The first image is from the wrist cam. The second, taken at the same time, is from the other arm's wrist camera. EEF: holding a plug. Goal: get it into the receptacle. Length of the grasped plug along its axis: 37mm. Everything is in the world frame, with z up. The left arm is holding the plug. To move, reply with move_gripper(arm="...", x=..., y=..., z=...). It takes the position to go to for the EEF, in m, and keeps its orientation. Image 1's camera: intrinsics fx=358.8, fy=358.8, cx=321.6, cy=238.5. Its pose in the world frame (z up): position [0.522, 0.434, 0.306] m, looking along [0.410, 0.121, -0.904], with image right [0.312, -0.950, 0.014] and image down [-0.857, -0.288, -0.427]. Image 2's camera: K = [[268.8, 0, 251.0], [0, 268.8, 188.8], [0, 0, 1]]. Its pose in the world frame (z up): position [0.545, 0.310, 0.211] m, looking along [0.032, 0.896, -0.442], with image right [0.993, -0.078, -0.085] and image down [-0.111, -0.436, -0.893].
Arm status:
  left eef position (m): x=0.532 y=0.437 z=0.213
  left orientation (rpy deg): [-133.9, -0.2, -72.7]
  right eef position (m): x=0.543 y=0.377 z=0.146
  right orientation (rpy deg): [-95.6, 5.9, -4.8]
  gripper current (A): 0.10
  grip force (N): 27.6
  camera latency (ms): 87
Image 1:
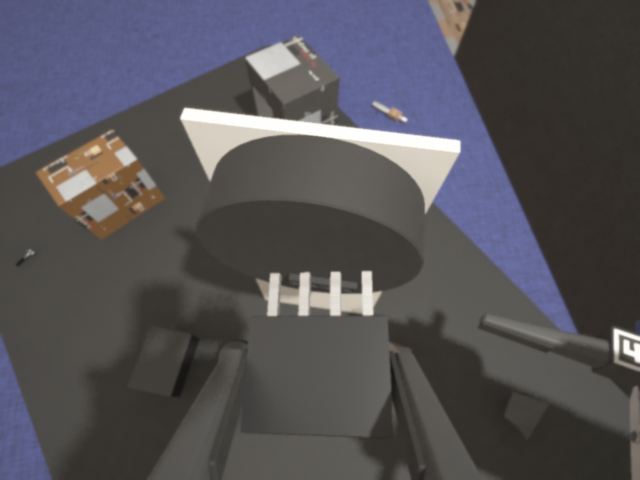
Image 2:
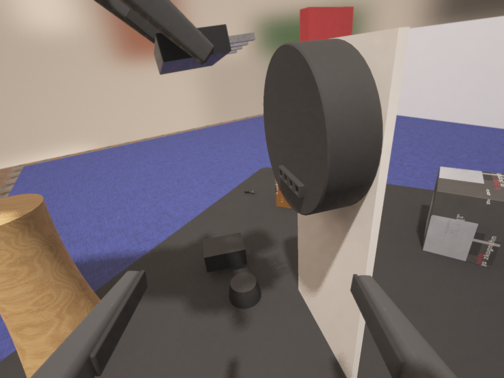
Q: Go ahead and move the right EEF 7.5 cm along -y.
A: move_gripper(arm="right", x=0.543, y=0.302, z=0.146)
